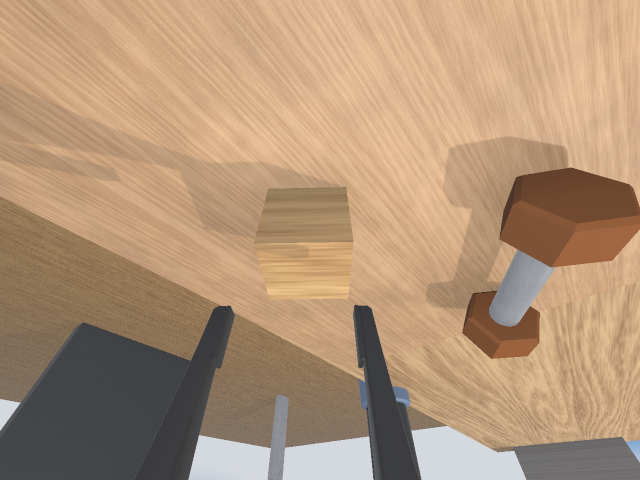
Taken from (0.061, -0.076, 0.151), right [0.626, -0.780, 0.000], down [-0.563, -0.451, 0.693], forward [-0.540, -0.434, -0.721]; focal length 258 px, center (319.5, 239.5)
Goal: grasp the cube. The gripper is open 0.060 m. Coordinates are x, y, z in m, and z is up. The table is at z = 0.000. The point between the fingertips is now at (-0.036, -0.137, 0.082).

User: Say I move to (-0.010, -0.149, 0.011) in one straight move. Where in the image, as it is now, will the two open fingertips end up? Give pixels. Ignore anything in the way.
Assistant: (293, 203) and (383, 203)

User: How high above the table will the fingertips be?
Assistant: 0.011 m

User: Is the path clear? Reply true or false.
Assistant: false
